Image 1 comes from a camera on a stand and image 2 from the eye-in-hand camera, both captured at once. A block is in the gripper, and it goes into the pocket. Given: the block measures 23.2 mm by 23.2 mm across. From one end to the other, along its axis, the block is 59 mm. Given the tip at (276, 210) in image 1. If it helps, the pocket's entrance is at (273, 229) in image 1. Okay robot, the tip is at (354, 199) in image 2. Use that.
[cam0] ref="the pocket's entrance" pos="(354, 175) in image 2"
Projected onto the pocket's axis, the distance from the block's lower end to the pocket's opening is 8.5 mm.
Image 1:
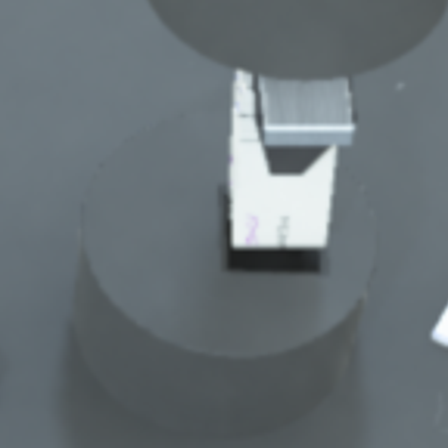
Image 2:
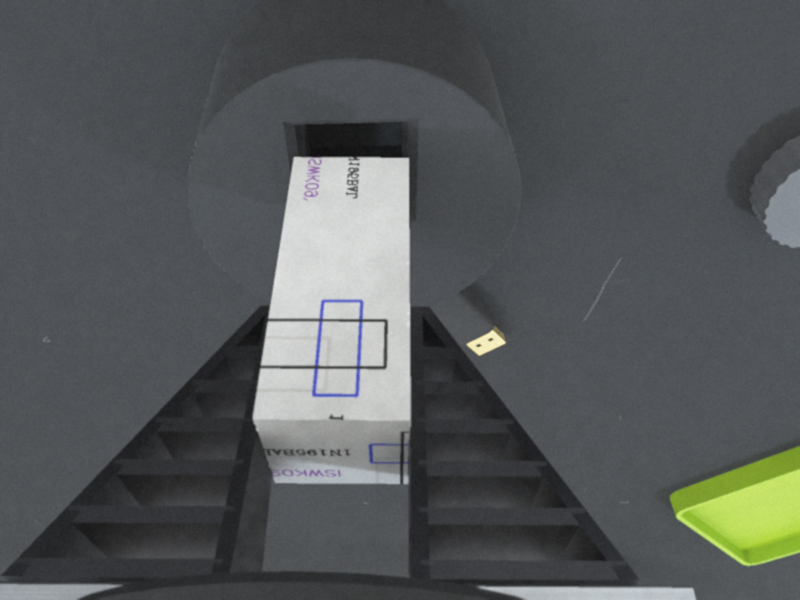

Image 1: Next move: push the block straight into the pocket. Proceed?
Not yet. Swing the block's back end 5° to the right and 2° toward the viewer, pivoting on its tip. Then guide it straight in.
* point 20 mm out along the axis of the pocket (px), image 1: (282, 184)
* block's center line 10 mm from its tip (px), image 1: (278, 185)
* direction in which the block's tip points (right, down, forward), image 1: [-0.01, 0.69, 0.72]
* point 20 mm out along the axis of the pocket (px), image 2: (354, 235)
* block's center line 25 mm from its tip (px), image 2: (348, 289)
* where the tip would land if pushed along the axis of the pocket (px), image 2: (353, 175)
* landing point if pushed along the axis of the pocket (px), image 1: (272, 229)
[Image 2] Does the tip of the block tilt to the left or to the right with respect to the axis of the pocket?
right
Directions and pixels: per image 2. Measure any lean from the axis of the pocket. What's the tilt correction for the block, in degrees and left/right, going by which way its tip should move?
3° left
